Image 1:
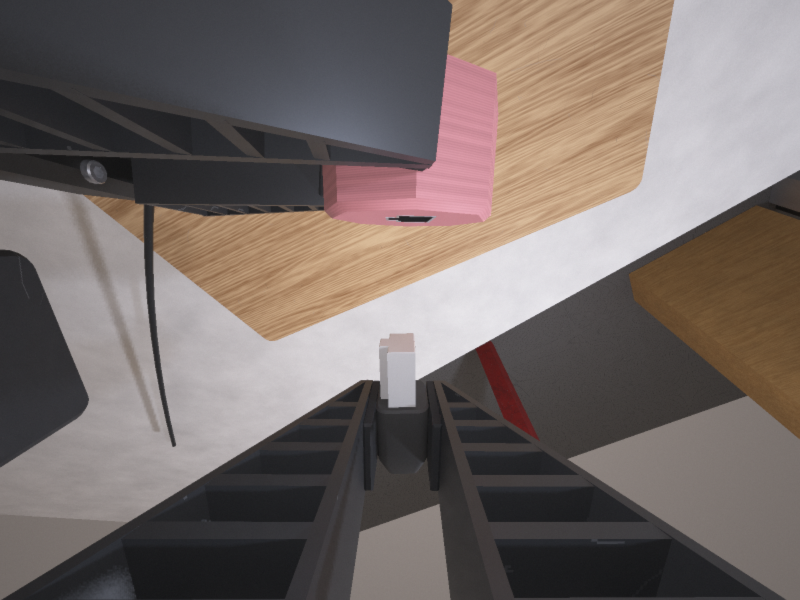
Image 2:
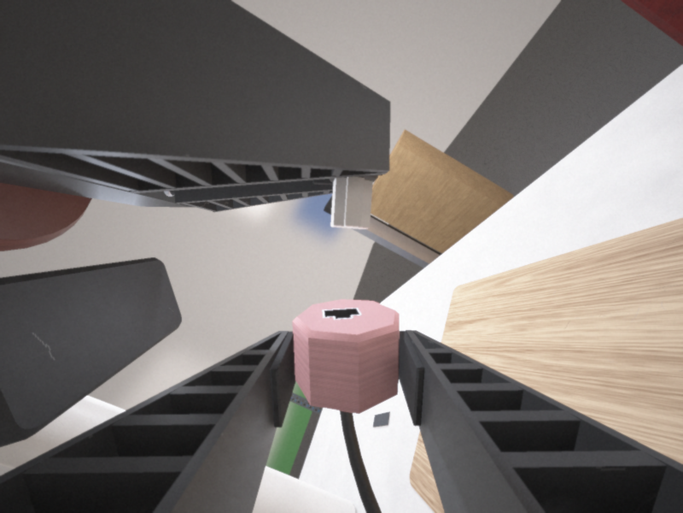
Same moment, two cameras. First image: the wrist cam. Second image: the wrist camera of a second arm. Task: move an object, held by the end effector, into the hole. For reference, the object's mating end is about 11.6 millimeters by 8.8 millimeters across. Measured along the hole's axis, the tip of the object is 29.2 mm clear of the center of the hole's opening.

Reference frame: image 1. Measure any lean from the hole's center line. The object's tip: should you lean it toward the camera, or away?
away
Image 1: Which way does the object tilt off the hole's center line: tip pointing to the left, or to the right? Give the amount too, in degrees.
1 degree left
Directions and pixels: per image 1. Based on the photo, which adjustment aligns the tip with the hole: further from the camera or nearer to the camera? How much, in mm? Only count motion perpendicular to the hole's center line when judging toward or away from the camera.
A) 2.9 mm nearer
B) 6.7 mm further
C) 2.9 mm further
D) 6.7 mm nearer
A
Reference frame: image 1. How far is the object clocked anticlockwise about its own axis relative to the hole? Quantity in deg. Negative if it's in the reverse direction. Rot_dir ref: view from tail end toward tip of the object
2
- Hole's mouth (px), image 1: (414, 219)
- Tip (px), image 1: (401, 341)
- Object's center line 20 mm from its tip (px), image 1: (402, 409)
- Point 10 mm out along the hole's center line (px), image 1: (413, 265)
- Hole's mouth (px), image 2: (341, 312)
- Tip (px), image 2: (349, 227)
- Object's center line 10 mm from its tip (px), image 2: (351, 196)
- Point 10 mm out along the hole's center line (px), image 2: (340, 284)
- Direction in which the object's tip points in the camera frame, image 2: [-0.07, 1.00, 0.07]
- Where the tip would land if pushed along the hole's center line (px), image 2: (350, 314)
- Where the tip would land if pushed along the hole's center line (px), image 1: (403, 220)
